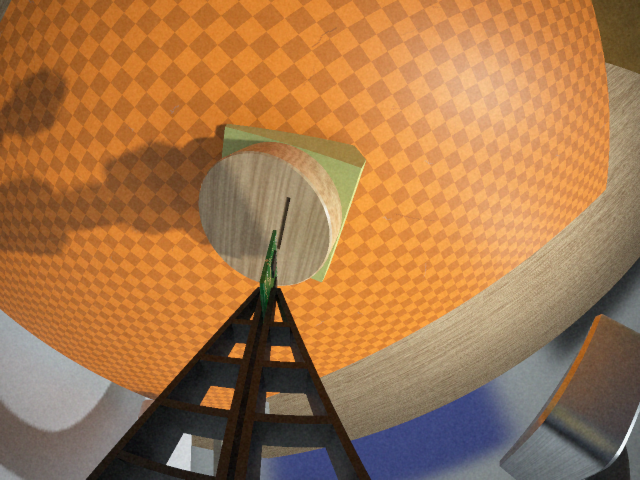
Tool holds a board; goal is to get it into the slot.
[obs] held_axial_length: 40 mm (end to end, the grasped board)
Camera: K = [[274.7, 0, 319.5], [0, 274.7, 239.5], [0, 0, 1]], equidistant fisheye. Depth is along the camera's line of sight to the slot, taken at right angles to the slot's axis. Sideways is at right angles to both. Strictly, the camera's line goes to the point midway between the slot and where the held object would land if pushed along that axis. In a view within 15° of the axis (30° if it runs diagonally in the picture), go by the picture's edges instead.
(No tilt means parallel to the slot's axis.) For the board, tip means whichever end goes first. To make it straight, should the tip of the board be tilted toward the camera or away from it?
The tip should be tilted 13° toward the camera.

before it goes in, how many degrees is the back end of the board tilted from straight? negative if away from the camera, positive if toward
+13°

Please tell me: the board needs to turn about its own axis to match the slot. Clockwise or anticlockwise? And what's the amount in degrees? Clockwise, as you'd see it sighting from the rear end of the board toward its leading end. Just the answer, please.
11 degrees clockwise

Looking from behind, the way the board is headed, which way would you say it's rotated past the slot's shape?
Counterclockwise.

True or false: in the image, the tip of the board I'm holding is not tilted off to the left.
False

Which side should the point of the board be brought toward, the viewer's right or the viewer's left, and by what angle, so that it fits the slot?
The viewer's right, 13°

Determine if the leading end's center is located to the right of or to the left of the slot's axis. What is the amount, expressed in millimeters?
7.3 mm right

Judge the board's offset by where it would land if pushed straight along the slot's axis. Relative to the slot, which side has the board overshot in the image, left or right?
Right

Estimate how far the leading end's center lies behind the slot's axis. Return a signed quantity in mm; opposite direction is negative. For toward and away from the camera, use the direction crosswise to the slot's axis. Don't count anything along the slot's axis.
+10.4

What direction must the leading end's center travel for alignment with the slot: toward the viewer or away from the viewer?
Toward

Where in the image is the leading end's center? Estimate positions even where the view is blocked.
(275, 257)

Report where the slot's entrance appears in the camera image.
(282, 224)

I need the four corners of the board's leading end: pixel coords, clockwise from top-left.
(273, 229), (276, 229), (277, 282), (274, 282)

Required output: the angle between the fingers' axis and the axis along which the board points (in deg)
0

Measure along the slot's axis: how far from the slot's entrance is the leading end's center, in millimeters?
10.7 mm

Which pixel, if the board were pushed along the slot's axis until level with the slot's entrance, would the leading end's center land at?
(283, 246)
